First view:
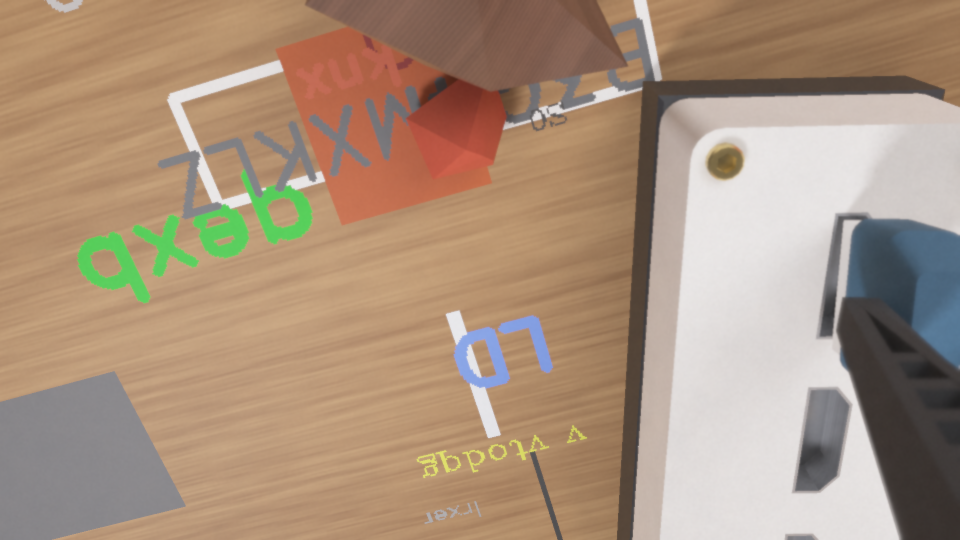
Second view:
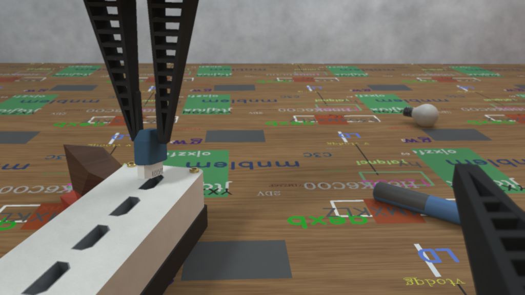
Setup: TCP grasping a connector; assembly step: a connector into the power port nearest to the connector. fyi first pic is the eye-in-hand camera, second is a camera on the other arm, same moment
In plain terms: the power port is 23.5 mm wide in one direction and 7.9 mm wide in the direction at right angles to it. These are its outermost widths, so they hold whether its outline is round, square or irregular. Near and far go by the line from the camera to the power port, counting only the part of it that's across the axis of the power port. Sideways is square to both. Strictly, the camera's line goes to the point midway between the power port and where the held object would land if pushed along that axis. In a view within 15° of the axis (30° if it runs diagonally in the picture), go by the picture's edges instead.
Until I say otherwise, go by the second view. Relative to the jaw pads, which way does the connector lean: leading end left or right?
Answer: Right
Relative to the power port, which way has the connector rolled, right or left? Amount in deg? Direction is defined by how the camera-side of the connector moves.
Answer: 1° left
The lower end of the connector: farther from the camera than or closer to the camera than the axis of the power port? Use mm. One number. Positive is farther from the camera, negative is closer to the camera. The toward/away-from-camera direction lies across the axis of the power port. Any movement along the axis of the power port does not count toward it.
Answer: 0
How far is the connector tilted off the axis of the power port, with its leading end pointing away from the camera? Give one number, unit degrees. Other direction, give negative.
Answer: -12
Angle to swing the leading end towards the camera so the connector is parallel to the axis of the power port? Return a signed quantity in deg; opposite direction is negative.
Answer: -12
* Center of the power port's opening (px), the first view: (850, 277)
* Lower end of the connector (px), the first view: (858, 285)
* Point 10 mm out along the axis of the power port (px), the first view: (875, 301)
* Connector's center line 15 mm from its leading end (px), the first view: (895, 306)
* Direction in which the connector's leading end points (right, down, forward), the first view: [0.07, -0.19, 0.98]
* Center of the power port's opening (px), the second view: (152, 181)
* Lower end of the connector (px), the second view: (152, 175)
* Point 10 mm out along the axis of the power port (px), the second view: (151, 166)
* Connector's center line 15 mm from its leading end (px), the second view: (151, 151)
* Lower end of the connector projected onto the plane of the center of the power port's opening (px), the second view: (152, 181)
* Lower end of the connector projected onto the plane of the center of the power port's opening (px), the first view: (849, 276)
